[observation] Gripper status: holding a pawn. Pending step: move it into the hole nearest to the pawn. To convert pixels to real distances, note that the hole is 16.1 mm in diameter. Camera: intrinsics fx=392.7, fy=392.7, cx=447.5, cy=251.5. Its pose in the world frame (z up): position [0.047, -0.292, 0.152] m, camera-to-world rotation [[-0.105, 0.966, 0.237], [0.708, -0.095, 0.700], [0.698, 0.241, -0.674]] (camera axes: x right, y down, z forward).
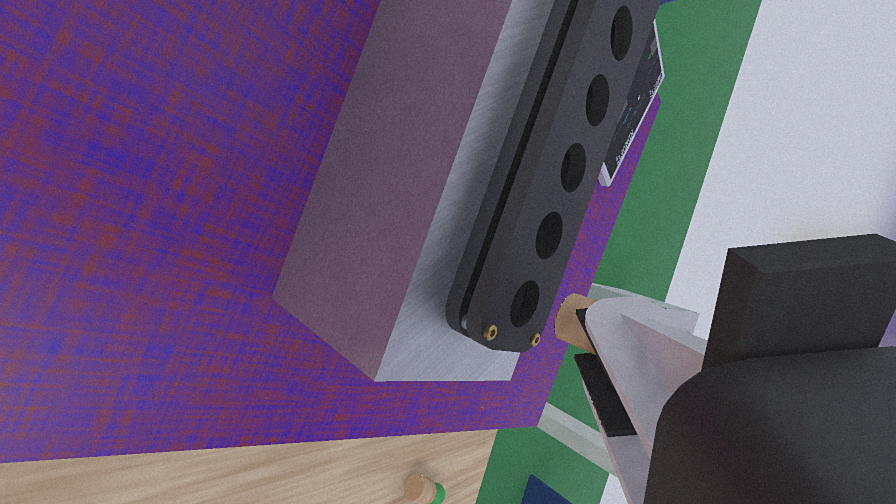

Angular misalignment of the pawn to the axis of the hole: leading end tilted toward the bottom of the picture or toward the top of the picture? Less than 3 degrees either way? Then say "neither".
neither

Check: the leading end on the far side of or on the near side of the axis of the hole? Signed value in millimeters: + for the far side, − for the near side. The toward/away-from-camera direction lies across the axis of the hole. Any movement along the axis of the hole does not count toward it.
6.8

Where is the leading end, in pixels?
[566, 315]

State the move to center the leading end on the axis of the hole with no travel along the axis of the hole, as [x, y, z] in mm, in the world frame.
[-1.3, -6.8, 0.0]

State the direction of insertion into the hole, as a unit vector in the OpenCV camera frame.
[-0.70, -0.24, 0.67]

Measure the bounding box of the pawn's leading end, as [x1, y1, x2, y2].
[554, 294, 578, 337]

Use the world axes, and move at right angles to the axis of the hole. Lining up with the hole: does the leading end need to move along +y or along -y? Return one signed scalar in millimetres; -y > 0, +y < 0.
6.8

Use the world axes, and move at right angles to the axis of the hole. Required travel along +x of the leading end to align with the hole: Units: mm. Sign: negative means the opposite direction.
-1.3

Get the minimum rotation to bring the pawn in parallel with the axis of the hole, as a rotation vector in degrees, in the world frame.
[0, 0, 0]

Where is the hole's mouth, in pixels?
[525, 303]

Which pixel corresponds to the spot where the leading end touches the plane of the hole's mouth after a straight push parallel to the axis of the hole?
[536, 303]

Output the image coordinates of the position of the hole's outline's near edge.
[513, 299]

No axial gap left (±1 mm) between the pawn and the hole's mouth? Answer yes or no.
No

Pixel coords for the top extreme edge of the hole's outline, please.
[534, 280]

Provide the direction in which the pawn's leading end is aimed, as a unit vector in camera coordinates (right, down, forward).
[-0.70, -0.24, 0.67]

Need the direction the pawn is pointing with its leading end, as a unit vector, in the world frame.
[0.00, 0.00, -1.00]

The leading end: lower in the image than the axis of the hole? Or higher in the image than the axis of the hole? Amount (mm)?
Higher, 1.3 mm

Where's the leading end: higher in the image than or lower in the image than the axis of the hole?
Higher

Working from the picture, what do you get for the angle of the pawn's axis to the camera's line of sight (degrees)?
66 degrees
